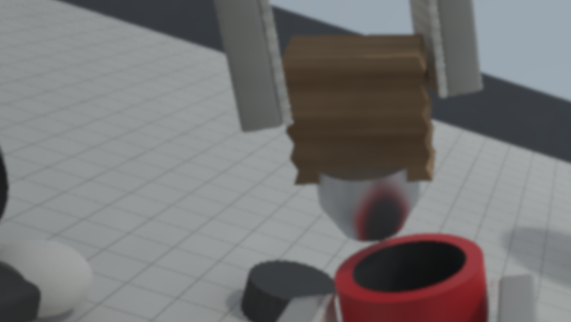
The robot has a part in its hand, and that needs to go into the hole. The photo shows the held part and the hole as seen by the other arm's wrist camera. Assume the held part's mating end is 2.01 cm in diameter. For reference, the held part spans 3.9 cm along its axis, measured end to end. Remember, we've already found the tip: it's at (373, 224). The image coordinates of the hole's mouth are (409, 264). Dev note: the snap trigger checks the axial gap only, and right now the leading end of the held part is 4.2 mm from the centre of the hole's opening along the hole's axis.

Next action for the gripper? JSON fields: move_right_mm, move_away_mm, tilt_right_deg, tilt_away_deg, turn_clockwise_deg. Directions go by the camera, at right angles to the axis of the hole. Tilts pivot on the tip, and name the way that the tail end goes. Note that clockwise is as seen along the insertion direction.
{"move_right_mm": 5.7, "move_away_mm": -13.0, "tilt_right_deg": -3, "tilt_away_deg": 11, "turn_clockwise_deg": 0}
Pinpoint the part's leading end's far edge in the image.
(371, 207)
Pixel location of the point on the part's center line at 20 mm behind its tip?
(363, 138)
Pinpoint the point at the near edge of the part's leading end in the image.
(375, 241)
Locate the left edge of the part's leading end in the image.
(341, 228)
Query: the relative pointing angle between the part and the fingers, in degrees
9.5
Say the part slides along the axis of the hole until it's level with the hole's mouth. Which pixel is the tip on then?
(376, 242)
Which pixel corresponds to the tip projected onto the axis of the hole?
(406, 245)
